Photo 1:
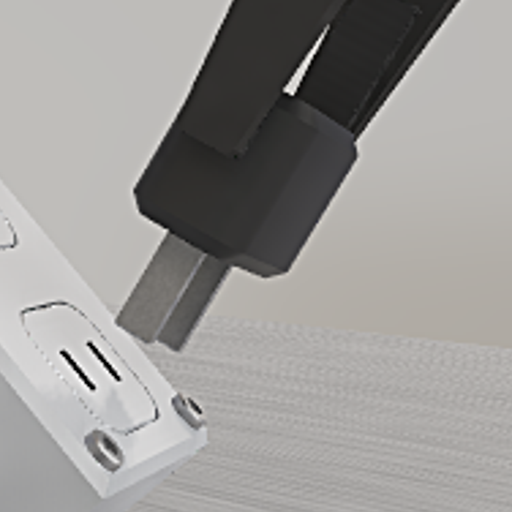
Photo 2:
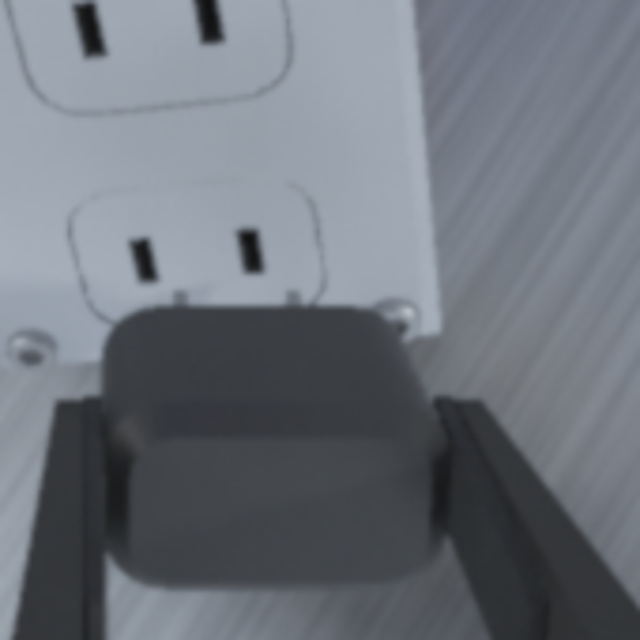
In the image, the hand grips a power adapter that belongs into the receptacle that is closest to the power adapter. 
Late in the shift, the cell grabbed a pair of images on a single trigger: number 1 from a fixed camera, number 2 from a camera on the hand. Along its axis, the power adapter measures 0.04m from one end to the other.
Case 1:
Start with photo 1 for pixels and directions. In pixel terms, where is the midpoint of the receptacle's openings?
[91, 365]

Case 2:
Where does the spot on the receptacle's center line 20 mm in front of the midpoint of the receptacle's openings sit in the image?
[193, 278]

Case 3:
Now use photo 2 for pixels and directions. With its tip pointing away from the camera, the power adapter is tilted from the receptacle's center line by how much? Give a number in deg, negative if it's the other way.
+21

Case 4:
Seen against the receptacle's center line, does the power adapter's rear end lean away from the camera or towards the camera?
towards

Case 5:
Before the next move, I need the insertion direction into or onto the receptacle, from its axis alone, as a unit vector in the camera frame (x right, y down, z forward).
[0.07, -0.58, 0.81]

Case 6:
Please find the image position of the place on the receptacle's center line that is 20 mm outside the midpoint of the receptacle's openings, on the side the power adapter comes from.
[195, 387]

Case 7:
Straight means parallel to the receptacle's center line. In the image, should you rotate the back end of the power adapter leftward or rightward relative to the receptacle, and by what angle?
Leftward, 5°

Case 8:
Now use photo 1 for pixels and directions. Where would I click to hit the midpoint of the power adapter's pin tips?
[147, 339]

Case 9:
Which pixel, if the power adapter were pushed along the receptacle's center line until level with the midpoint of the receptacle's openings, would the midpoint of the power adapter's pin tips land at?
[107, 372]

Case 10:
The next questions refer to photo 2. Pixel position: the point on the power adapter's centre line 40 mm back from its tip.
[279, 511]

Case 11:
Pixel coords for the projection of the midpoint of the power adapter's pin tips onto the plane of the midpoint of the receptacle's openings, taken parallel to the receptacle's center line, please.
[234, 264]

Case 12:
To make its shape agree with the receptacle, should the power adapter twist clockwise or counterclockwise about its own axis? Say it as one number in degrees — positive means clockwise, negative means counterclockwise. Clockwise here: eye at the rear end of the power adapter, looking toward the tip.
-10

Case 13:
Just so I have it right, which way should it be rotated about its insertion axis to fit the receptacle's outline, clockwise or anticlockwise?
Anticlockwise

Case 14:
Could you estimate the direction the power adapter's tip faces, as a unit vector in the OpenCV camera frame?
[0.00, -0.25, 0.97]

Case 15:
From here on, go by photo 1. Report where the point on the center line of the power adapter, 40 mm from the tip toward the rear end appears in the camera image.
[291, 99]

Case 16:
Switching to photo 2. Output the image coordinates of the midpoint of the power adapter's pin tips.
[235, 314]

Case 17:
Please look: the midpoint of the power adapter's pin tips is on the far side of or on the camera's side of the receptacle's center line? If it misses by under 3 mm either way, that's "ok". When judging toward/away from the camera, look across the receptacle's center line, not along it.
ok

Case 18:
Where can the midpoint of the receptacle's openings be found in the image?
[197, 256]

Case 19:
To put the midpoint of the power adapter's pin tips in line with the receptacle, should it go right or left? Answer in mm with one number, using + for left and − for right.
+4
